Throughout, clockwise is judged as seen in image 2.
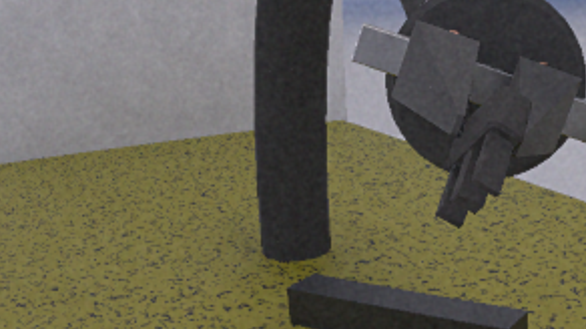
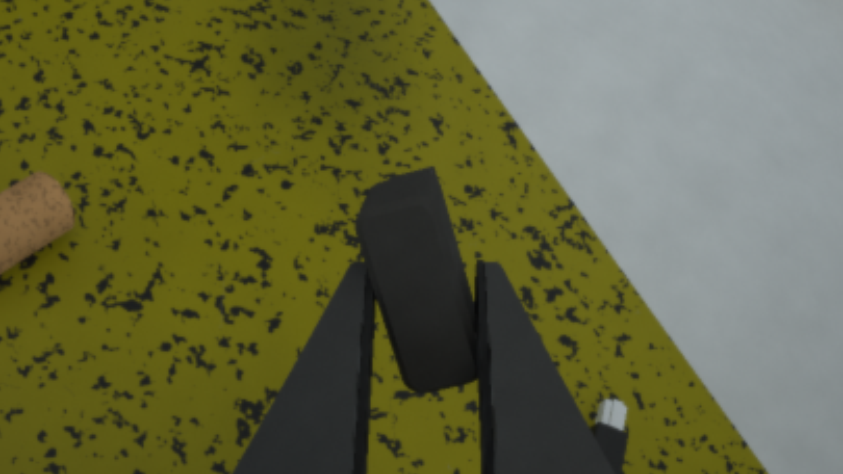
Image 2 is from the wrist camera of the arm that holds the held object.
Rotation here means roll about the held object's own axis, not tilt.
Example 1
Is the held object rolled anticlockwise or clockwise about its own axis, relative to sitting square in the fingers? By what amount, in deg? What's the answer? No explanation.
anticlockwise, 16°

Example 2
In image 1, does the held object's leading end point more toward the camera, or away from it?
toward

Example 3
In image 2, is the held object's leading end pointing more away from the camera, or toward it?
away
